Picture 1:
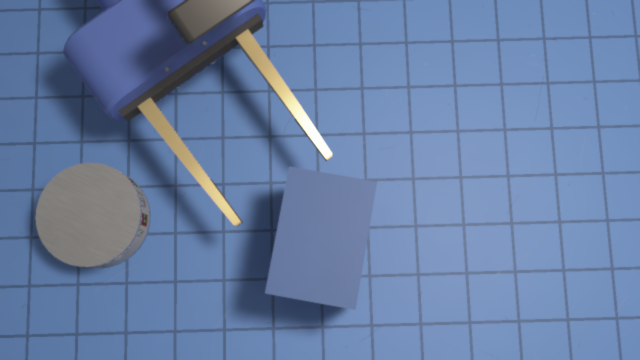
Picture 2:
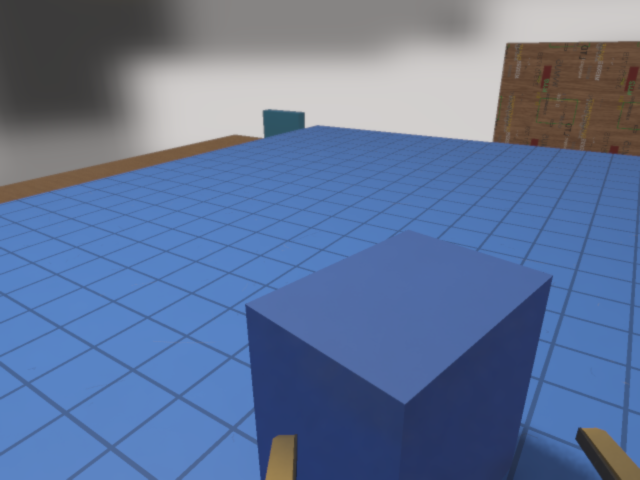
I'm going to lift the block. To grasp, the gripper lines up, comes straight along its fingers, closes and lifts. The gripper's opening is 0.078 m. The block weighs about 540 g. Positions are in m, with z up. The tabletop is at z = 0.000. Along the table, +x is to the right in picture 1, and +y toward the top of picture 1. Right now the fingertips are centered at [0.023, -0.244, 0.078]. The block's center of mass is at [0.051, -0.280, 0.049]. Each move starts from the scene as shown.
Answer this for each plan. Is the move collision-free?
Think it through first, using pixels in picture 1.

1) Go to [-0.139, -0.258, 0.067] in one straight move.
Path of the gripper's tip: [284, 191] to [73, 211]
Height above the table: 0.078 m to 0.067 m
Nothing is in the way.
Answer: Yes.

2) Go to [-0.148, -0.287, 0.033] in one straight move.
Path of the gripper's tip: [284, 191] to [75, 252]
Height above the table: 0.078 m to 0.033 m
After 0.152 m, a finger hits the can at [36, 226].
Answer: No.

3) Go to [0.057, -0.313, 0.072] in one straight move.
Path of the gripper's tip: [284, 191] to [330, 283]
Height above the table: 0.078 m to 0.072 m
After 0.016 m, a finger hits the block at [336, 179].
Answer: No.
